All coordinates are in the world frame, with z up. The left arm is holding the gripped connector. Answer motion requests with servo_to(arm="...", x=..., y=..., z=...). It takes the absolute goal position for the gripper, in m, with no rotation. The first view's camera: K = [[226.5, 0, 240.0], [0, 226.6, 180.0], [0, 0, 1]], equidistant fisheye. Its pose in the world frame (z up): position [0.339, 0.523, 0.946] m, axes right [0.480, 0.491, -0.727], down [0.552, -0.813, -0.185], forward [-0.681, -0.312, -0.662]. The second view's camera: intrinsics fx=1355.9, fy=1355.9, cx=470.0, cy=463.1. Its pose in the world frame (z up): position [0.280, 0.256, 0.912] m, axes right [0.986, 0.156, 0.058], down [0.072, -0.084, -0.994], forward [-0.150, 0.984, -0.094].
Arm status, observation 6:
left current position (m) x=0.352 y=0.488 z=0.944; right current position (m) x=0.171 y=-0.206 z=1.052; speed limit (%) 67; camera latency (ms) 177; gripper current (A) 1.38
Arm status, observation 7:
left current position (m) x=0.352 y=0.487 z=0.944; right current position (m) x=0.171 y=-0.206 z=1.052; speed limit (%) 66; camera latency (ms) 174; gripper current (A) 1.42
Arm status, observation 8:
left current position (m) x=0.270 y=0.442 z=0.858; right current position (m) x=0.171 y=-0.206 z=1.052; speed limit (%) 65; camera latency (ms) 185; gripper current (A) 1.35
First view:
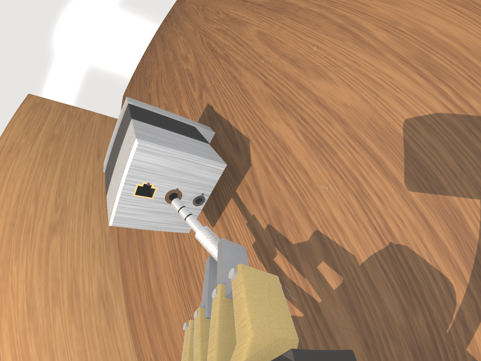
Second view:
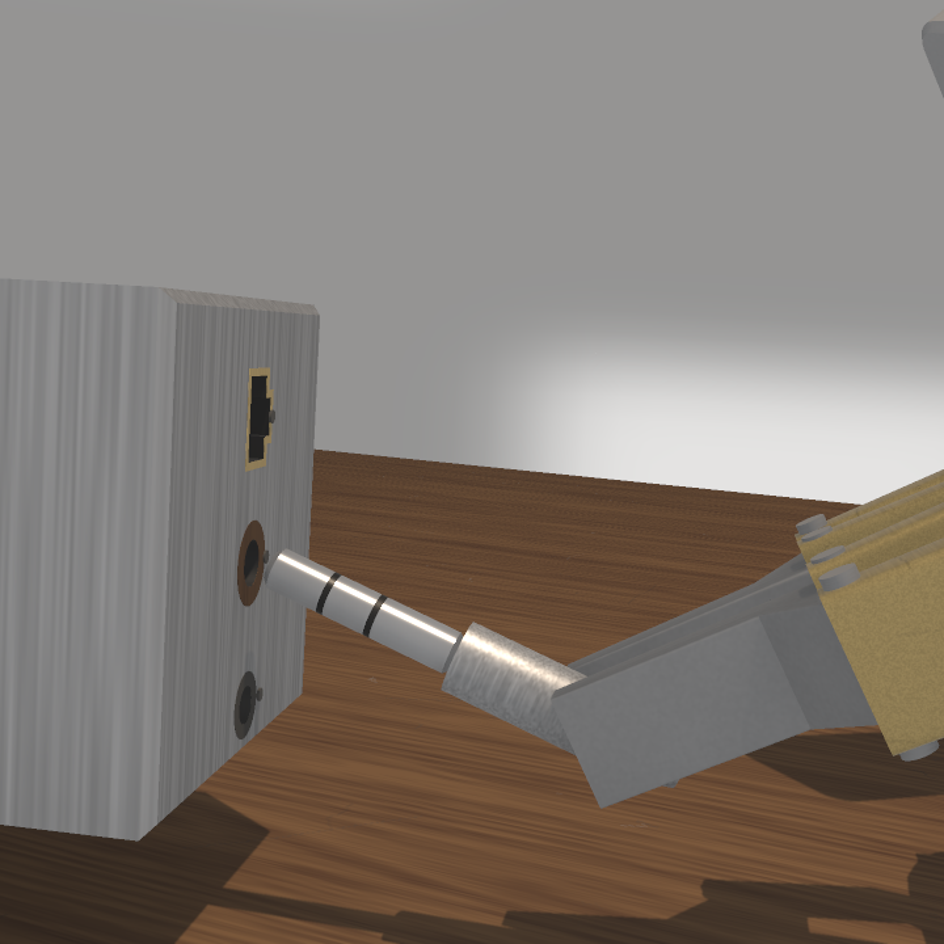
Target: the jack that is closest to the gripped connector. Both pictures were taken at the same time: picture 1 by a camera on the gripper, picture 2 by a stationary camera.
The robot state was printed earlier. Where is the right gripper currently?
x=0.171 y=-0.206 z=1.052
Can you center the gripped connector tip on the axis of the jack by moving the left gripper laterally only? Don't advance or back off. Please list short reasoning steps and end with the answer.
Now at x=0.270 y=0.442 z=0.858
Move by x=0.000 y=0.001 z=0.000
x: 0.270 + 0.000 = 0.270
y: 0.442 + 0.001 = 0.443
z: 0.858 + 0.000 = 0.858
Final answer: servo_to(arm="left", x=0.270, y=0.443, z=0.858)
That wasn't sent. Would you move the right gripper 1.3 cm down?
servo_to(arm="right", x=0.171, y=-0.206, z=1.039)
